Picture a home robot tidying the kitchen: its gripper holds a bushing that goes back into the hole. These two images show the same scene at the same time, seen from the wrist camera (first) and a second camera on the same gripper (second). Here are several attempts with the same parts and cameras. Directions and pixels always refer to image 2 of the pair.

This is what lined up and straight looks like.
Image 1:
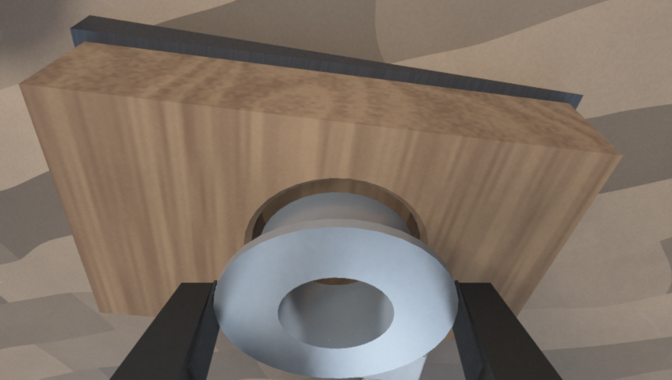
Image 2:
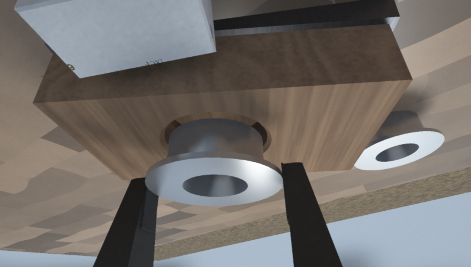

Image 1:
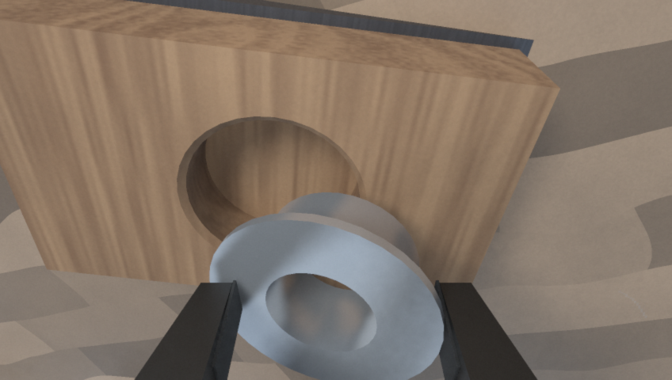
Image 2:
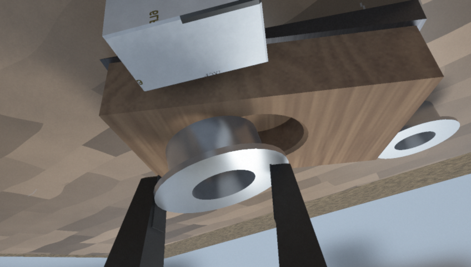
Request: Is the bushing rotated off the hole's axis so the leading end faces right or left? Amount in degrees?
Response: Left, 13 deg
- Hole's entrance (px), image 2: (256, 142)
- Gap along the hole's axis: 4.0 mm

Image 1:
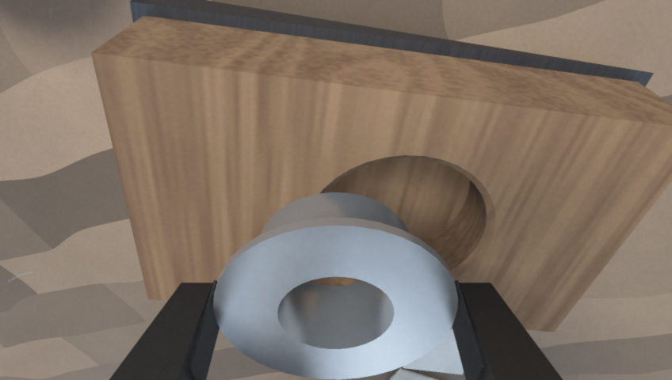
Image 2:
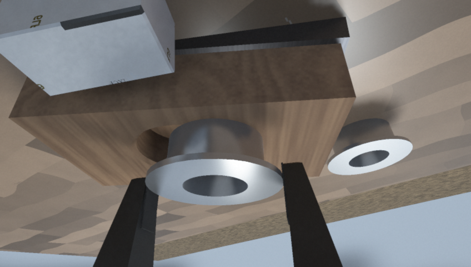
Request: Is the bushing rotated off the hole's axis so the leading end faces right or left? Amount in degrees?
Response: 0 deg
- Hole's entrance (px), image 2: (186, 152)
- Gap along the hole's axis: 0.4 mm

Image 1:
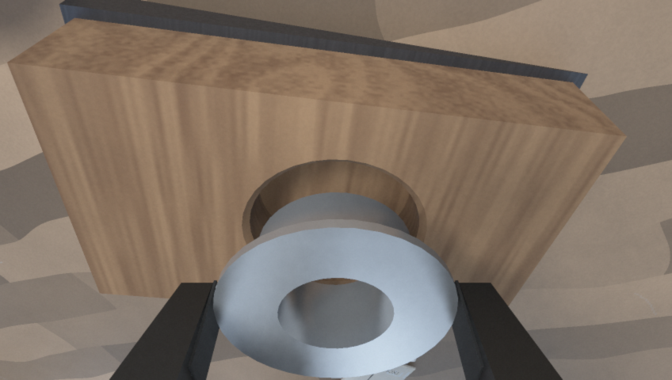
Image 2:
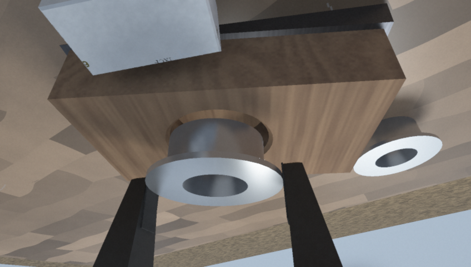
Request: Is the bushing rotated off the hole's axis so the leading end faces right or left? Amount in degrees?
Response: 0 deg
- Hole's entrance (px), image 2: (219, 142)
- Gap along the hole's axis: 2.5 mm

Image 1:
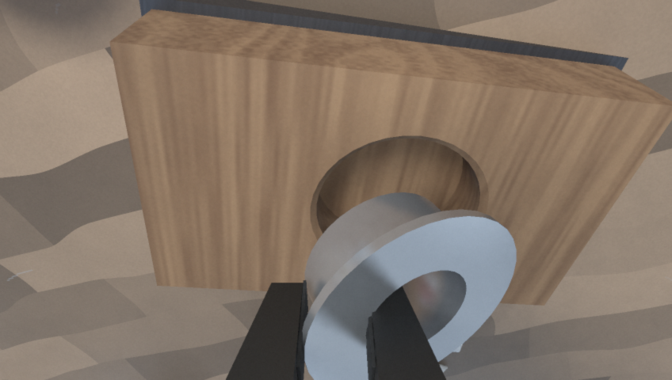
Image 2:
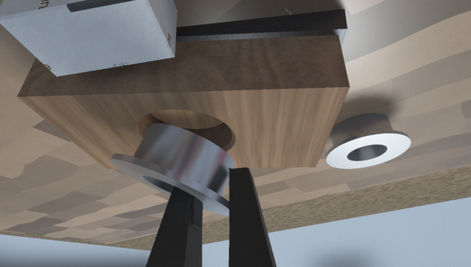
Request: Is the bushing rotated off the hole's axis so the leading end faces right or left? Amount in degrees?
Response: Right, 18 deg
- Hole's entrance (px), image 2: (185, 137)
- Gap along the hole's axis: 8.0 mm
